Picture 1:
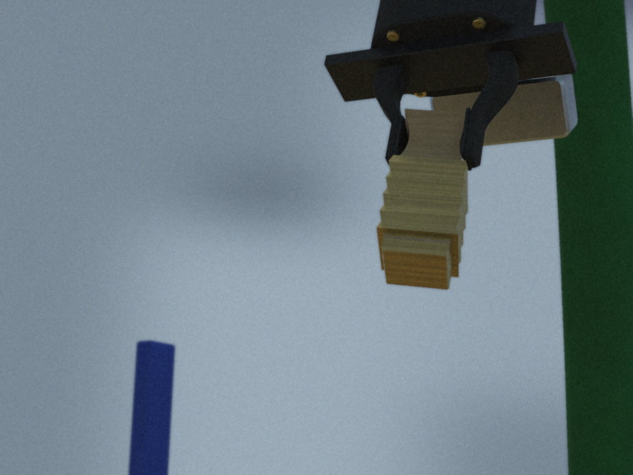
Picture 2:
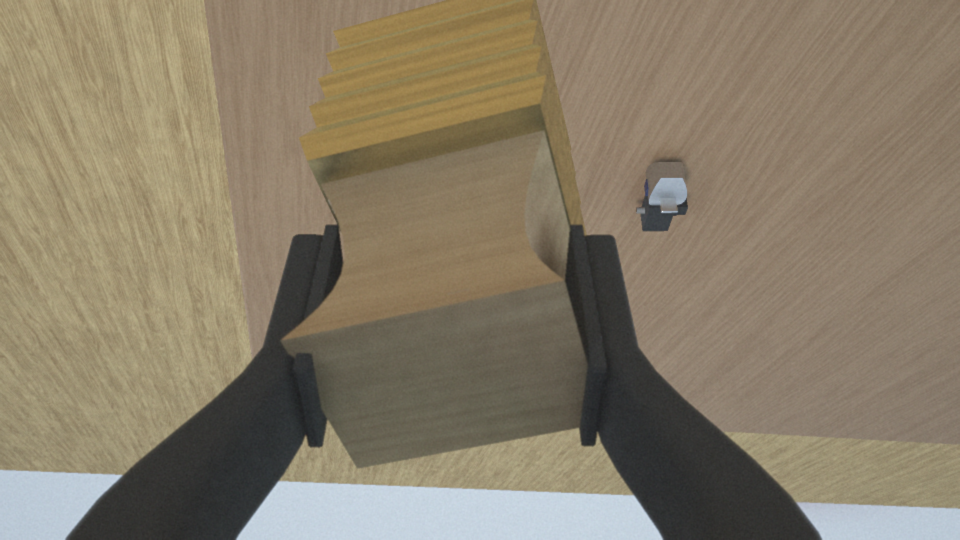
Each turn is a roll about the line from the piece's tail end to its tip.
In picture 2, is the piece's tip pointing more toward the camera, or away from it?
away
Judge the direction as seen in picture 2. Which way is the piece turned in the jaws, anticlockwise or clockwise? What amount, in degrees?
anticlockwise, 16°
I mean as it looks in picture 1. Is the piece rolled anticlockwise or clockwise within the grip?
clockwise
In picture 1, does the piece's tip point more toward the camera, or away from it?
toward
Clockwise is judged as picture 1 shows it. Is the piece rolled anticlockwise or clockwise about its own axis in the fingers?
clockwise
